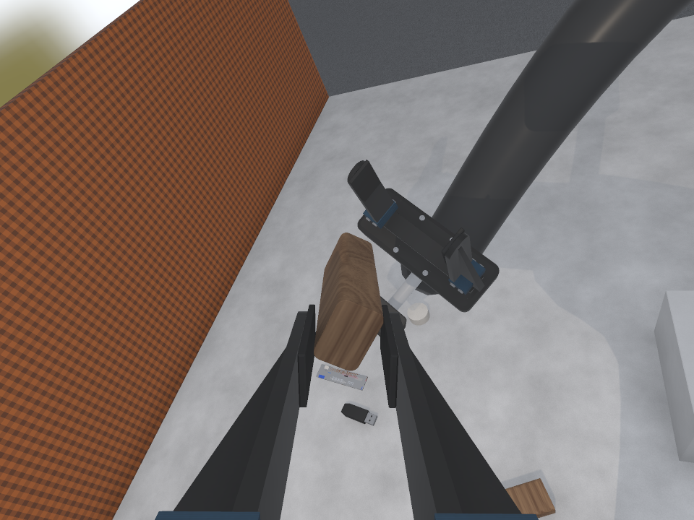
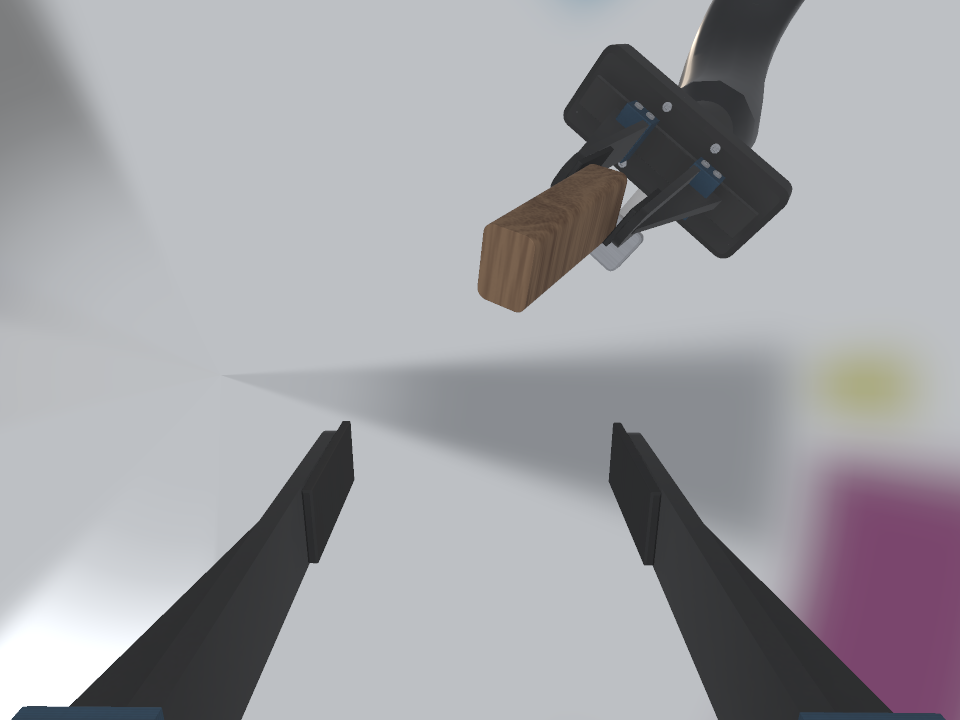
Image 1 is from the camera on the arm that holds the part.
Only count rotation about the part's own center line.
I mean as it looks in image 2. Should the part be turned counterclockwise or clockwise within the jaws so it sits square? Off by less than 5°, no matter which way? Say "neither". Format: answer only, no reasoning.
clockwise
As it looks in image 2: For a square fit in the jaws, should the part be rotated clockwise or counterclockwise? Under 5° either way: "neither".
clockwise
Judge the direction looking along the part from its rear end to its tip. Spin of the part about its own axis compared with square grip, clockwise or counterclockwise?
clockwise
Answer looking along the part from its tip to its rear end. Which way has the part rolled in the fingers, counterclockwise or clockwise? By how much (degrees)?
counterclockwise, 25°
